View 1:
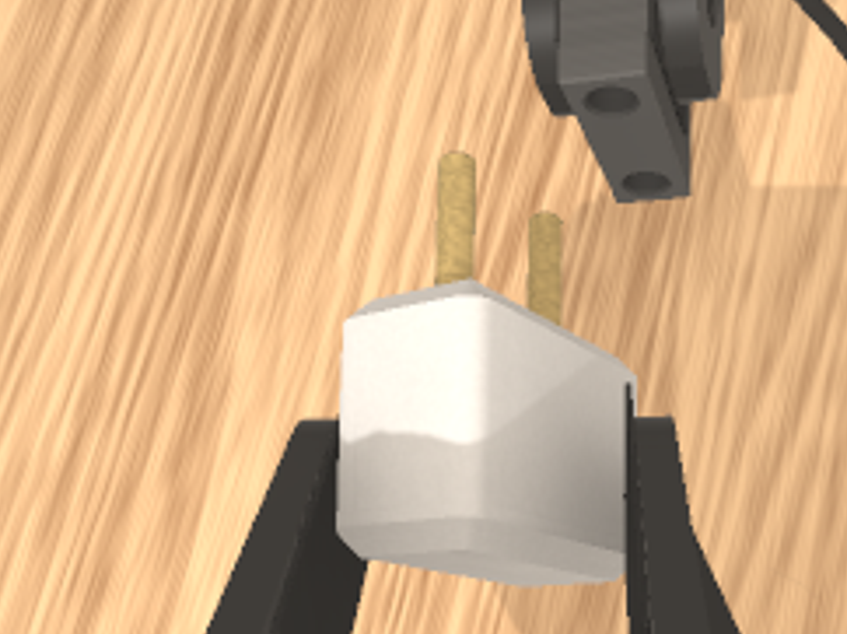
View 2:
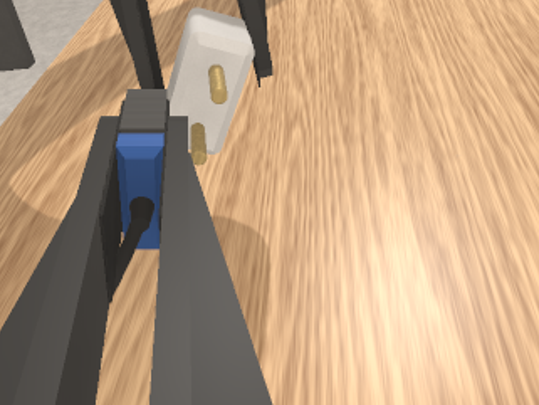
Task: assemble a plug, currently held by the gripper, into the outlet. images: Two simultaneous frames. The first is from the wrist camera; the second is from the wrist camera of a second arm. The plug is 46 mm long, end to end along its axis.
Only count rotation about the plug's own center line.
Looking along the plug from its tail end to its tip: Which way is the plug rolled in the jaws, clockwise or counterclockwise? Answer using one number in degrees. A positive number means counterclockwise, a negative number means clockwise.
30

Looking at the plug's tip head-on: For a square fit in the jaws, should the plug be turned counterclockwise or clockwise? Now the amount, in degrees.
Counterclockwise, 30 degrees

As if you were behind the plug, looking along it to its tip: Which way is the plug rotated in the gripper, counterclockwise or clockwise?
Counterclockwise
